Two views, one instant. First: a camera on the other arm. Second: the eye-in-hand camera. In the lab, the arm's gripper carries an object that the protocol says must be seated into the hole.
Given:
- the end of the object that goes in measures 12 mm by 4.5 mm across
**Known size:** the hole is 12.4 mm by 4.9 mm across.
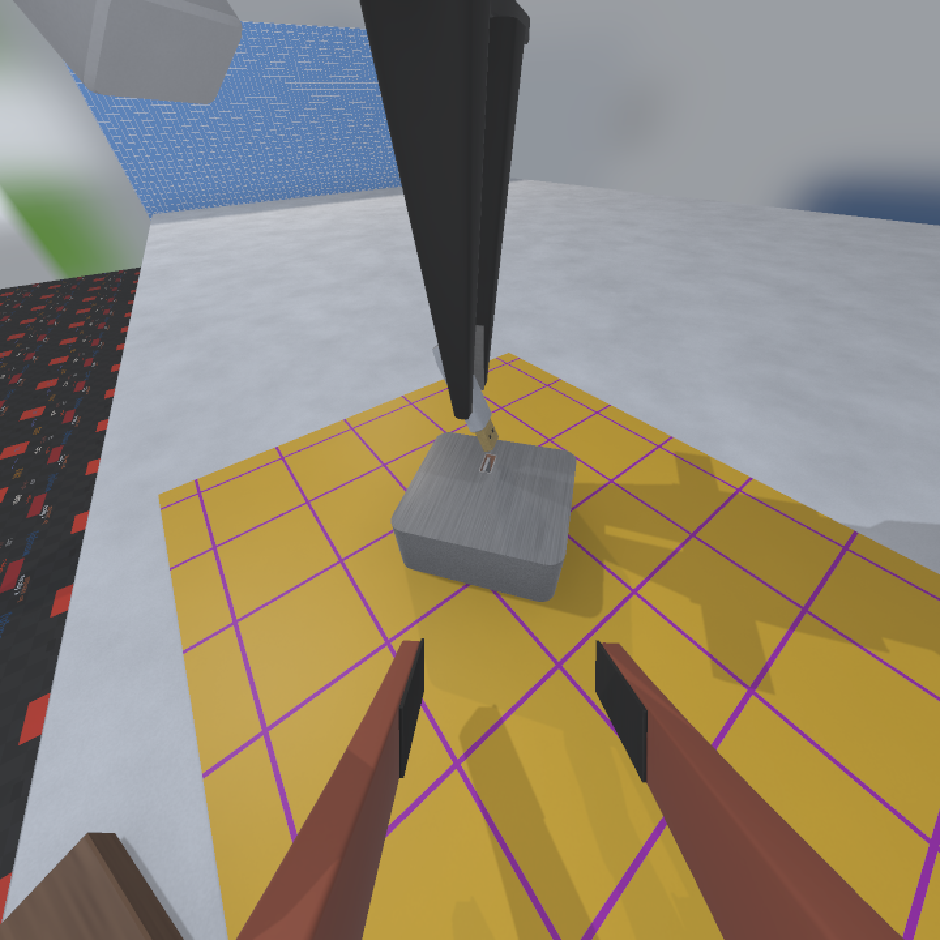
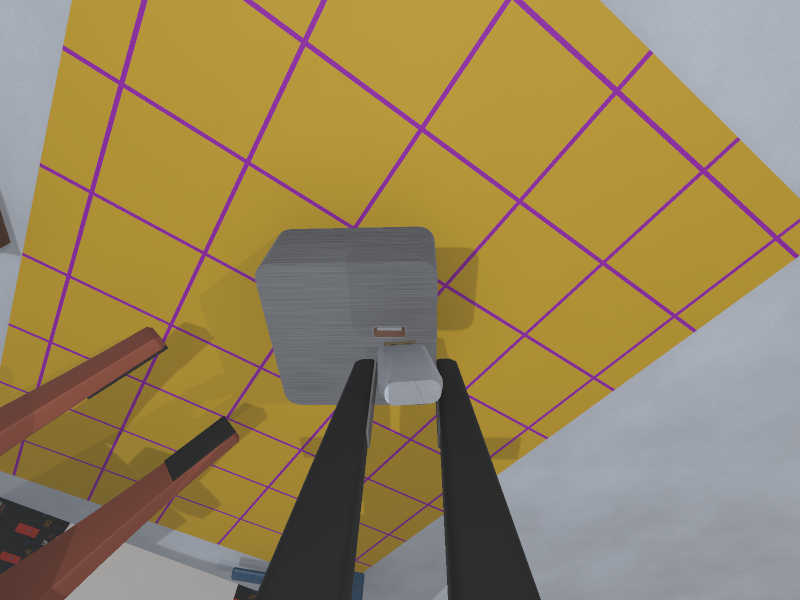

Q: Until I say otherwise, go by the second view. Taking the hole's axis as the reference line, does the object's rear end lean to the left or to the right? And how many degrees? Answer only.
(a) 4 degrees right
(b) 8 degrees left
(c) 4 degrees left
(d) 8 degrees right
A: a
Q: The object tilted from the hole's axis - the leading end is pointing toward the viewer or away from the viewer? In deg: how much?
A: 27 degrees away
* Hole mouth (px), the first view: (488, 463)
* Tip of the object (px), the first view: (491, 444)
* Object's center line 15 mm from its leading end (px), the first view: (479, 417)
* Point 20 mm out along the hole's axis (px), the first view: (488, 430)
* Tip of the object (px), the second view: (399, 346)
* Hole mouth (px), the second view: (389, 332)
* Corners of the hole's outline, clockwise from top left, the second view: (373, 327), (405, 326), (405, 336), (374, 337)
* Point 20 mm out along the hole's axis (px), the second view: (386, 366)
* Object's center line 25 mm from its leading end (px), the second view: (404, 365)
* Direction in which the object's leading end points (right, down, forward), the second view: [-0.07, -0.12, 0.99]
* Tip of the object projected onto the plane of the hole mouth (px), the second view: (400, 333)
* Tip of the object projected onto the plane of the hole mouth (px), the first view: (491, 457)
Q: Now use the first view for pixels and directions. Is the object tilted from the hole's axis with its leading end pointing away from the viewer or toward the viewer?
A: Toward
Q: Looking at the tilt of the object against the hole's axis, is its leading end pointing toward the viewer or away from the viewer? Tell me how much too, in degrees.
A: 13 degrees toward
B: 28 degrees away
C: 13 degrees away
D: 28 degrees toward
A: A
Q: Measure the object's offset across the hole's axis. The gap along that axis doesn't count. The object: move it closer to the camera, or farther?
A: Closer
